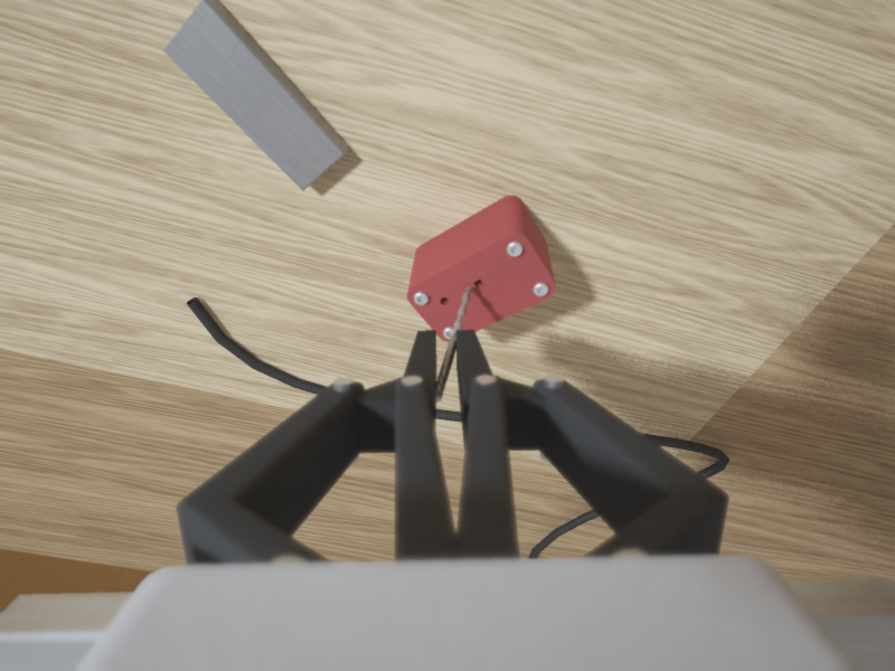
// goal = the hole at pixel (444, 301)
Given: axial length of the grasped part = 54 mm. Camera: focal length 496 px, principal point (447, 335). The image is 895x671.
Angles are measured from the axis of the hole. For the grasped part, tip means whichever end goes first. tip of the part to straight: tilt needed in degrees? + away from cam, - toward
+4°

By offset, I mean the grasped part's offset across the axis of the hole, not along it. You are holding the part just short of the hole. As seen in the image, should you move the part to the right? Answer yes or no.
No

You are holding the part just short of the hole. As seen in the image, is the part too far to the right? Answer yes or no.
Yes

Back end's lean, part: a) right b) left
b

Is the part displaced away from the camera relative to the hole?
No

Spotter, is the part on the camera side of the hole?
Yes

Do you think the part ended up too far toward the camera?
Yes
